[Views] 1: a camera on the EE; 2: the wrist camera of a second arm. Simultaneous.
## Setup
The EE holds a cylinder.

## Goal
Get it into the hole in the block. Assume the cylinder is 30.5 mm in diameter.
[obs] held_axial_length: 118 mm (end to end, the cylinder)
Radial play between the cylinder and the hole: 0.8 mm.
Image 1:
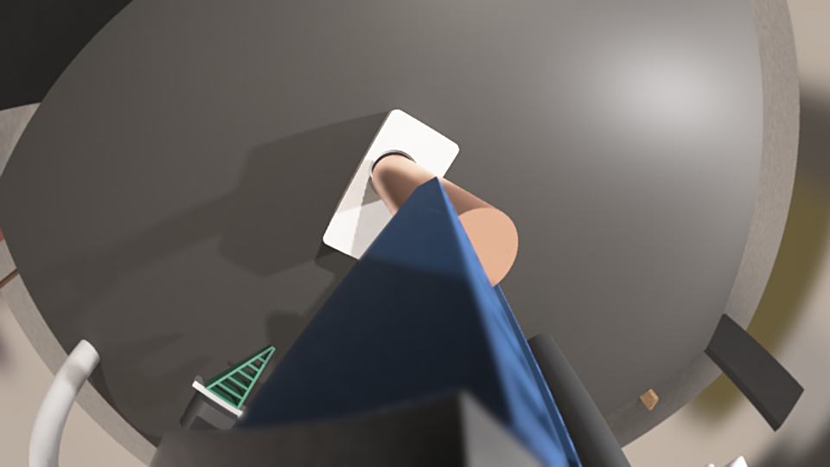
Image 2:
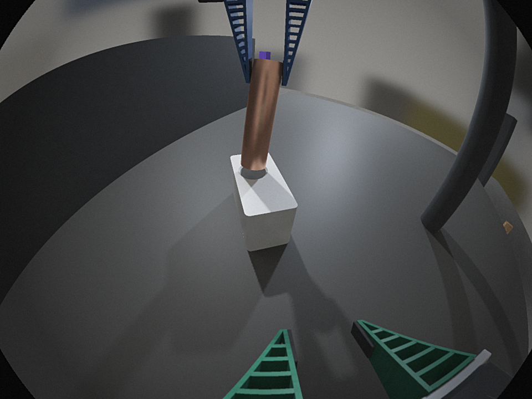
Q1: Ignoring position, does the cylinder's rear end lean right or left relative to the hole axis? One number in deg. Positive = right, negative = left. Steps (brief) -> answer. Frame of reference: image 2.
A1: Leading end at (253, 164)
50 mm back along its center line: (259, 123)
If it were straight, that would be at (253, 124)
The difference has a component of 5.4 px right
At about 0.95 px/mm, that's 5.4 / 0.95 = 5.7 mm
Its rear end leans asin(5.7 / 50) = 7° that way, so its leading end points left
Final answer: 7

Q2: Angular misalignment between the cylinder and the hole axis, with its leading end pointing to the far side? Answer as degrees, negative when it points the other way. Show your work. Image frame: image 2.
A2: If it were straight, the cylinder would be seen about 57° from end-on
It's seen about 64° from end-on
Its rear end leans 64 - 57 = 7° to the far side, so its leading end points to the near side
Final answer: -7

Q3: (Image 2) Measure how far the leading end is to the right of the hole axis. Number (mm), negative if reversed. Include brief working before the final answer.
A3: Leading end at (253, 164), hole at (253, 170)
Gap along the axis ≈ 8.9 mm
Pushed straight in, it lands at (253, 170)
Its miss has a component of 0.1 px right
Scale that way ≈ 0.82 px/mm
Offset = 0.1 / 0.82 = 0.1 mm
Final answer: 0.1

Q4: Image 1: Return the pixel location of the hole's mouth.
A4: (393, 175)

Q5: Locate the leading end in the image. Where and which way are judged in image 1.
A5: (394, 177)

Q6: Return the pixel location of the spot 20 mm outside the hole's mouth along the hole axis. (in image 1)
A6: (394, 181)

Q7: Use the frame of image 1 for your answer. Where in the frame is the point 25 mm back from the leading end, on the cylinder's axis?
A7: (403, 185)

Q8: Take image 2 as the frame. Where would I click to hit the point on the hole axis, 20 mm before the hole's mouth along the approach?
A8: (253, 156)

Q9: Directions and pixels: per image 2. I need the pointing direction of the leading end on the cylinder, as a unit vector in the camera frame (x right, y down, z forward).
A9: [-0.15, 0.80, 0.58]

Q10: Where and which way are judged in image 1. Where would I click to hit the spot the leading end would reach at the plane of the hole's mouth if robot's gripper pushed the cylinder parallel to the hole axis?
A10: (393, 174)

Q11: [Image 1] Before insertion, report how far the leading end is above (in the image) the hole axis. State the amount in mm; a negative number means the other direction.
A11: 0.2

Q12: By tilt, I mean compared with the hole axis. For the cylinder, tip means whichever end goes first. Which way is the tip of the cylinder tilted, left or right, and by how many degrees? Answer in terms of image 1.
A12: Left, 10 degrees
